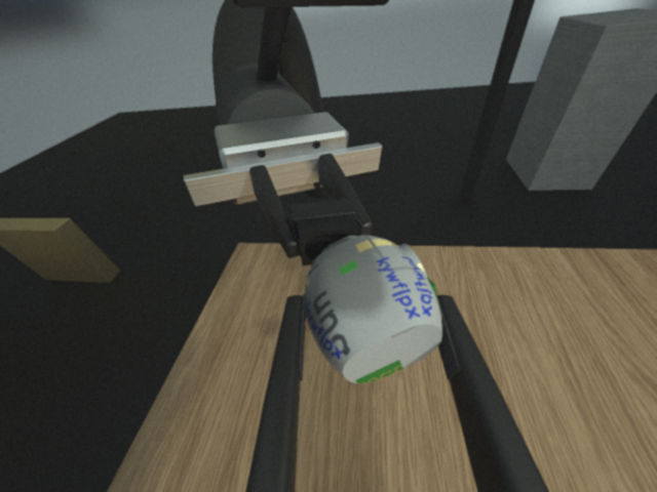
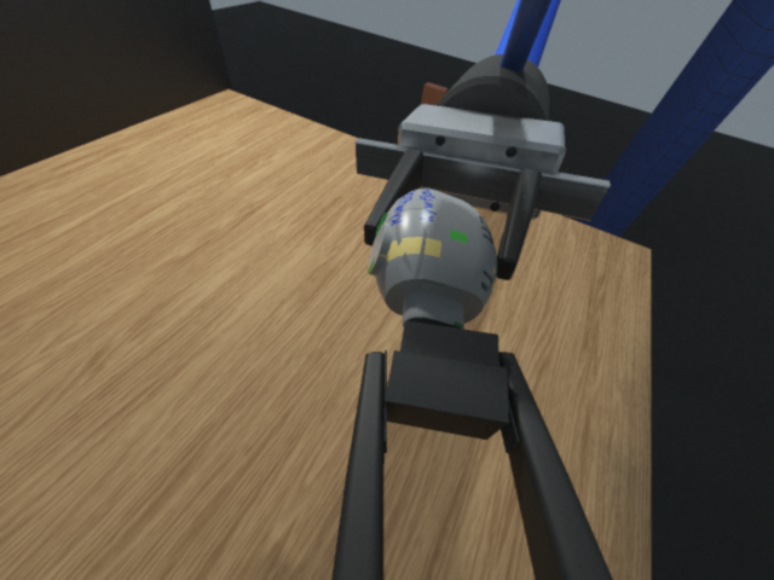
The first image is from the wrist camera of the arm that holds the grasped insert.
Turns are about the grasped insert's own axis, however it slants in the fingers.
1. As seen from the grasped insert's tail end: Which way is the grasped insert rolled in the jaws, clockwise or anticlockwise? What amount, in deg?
22° anticlockwise

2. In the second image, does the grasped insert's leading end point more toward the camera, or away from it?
toward

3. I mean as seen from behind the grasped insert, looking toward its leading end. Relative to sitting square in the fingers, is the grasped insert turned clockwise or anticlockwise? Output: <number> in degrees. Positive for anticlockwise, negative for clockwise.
22
